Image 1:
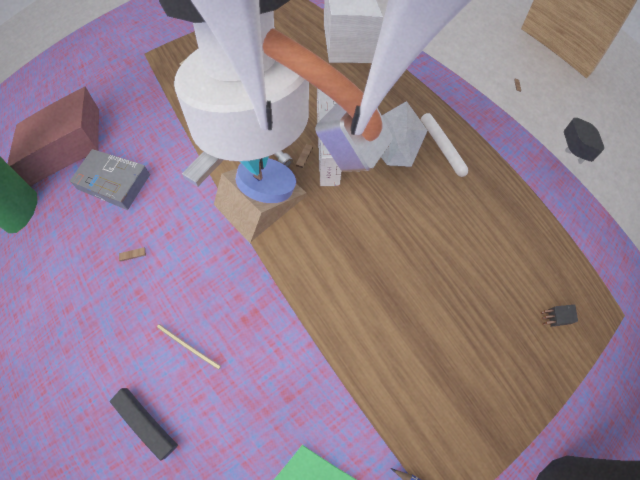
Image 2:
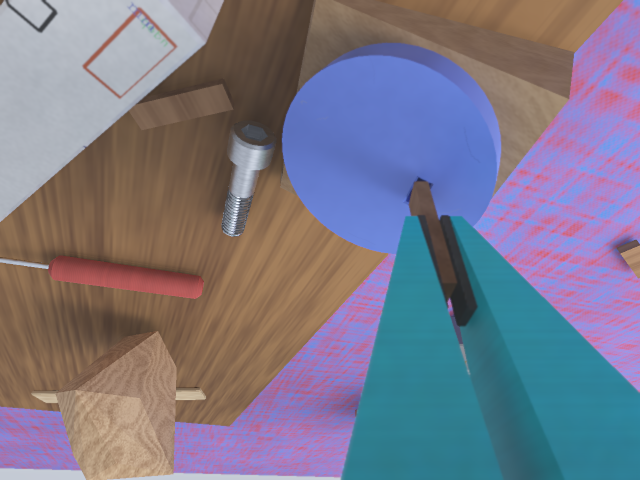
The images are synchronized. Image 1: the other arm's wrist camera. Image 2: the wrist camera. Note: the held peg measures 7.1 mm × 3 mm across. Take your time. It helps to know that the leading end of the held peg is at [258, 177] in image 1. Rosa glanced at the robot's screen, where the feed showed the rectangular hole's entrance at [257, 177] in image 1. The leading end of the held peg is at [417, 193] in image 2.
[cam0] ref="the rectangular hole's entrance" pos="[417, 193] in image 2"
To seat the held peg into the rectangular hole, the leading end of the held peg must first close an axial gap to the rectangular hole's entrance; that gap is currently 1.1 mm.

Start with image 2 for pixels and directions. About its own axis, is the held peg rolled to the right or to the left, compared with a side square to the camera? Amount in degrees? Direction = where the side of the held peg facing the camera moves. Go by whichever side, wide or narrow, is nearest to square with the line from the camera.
21.2 degrees right
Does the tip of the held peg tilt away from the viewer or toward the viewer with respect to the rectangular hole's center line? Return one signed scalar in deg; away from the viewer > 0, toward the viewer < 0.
-2.6
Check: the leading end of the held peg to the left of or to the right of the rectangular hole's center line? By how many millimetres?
0.1 mm right
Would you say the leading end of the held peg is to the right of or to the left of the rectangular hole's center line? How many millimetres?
0.1 mm right
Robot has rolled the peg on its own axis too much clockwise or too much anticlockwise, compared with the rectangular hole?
anticlockwise
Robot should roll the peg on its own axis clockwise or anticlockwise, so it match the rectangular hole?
clockwise
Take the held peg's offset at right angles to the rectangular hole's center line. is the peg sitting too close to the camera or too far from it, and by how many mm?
too close to the camera, 0.8 mm
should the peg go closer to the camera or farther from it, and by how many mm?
farther from the camera, 0.8 mm
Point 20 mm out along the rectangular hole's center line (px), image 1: [263, 158]
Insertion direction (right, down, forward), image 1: [-0.34, 0.66, 0.68]
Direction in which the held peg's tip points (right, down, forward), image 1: [-0.03, 0.44, 0.90]
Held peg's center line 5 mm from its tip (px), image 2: [421, 209]
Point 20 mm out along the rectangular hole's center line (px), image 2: [392, 249]
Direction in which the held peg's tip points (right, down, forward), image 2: [0.00, -0.76, 0.65]
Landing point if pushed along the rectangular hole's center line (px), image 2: [419, 190]
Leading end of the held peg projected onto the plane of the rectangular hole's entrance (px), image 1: [258, 178]
